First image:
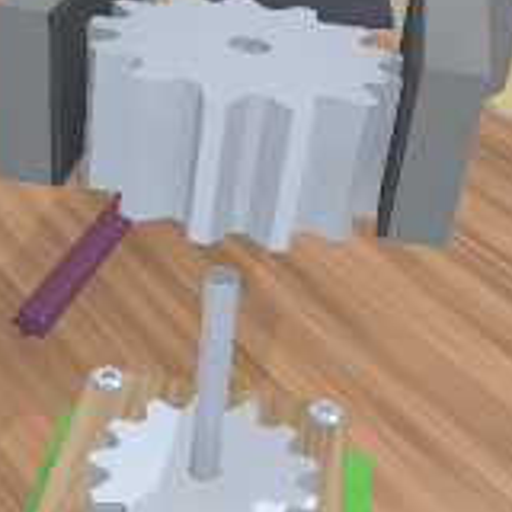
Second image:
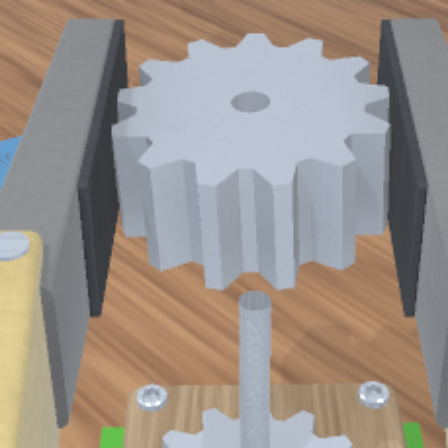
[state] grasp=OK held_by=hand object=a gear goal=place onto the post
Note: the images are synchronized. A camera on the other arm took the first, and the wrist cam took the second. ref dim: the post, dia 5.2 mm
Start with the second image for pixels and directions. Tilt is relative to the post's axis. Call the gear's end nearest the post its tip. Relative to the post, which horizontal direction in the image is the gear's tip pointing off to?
Right
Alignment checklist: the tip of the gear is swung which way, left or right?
right
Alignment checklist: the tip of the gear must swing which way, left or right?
left
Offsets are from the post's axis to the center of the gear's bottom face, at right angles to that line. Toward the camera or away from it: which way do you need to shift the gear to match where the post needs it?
Toward
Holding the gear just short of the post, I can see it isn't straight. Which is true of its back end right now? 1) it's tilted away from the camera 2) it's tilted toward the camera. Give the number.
2
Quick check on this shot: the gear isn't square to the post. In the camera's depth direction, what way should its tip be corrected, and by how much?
Toward the camera, 4°
